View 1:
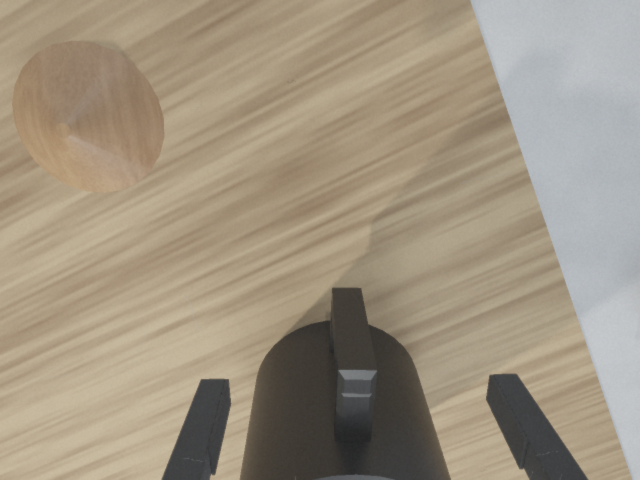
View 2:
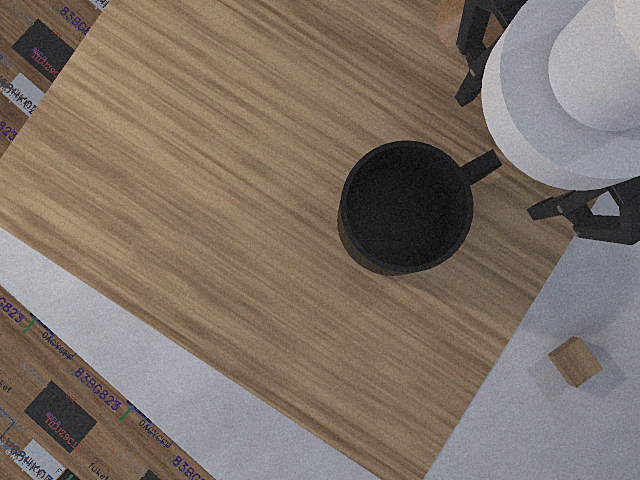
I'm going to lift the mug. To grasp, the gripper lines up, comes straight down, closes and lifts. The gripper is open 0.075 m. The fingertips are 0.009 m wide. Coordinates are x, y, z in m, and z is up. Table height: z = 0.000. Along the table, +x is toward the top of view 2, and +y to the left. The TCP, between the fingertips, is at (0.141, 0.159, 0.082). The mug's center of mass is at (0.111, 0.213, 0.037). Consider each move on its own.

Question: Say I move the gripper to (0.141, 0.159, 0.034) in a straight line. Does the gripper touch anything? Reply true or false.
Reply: false

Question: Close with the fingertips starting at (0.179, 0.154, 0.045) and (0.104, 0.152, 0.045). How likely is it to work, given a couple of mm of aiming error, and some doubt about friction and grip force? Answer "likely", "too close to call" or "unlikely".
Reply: unlikely

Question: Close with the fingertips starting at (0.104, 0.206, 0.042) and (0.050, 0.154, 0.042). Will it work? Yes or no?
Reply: Yes

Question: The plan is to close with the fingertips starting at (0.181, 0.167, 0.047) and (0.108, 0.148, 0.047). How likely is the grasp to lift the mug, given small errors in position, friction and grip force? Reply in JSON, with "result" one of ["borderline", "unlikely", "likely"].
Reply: {"result": "borderline"}

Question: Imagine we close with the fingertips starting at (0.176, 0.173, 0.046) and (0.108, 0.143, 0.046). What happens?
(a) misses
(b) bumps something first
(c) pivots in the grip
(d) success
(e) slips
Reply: d

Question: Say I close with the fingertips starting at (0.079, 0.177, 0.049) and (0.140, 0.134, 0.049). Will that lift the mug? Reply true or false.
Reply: false

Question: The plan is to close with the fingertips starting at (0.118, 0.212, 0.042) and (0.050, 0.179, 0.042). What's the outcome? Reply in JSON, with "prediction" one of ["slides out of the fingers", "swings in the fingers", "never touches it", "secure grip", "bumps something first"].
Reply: {"prediction": "secure grip"}

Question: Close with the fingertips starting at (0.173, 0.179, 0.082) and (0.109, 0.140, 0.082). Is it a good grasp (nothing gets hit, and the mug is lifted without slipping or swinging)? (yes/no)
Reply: no

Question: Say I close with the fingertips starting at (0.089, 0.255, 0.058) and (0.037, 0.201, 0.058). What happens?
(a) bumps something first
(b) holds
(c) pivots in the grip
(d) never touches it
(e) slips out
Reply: a

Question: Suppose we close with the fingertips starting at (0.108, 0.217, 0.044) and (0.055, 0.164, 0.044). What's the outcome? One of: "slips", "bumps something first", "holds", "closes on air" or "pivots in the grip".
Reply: holds

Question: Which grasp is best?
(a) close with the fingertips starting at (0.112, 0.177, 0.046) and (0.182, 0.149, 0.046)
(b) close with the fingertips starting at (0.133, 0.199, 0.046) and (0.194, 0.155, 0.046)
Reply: (b)

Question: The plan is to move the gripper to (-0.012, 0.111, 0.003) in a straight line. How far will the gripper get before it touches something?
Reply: About 0.037 m

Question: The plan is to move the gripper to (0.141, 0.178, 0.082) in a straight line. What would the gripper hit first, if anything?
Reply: Nothing
